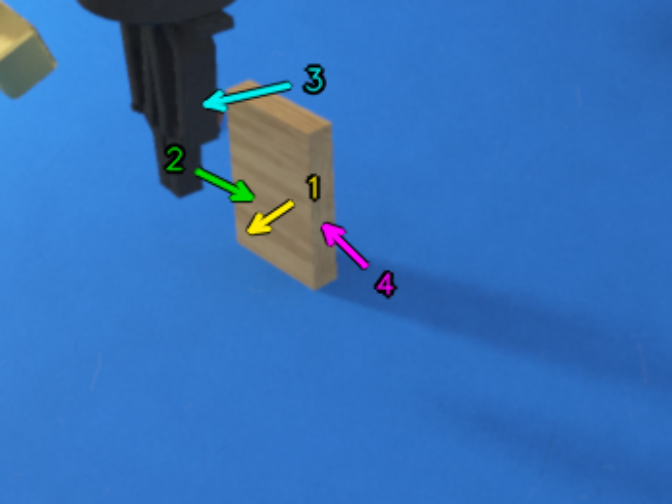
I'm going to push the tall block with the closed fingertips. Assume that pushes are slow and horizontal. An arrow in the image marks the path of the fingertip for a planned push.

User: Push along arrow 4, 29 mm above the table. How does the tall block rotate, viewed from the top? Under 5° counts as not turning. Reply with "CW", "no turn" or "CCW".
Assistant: CCW
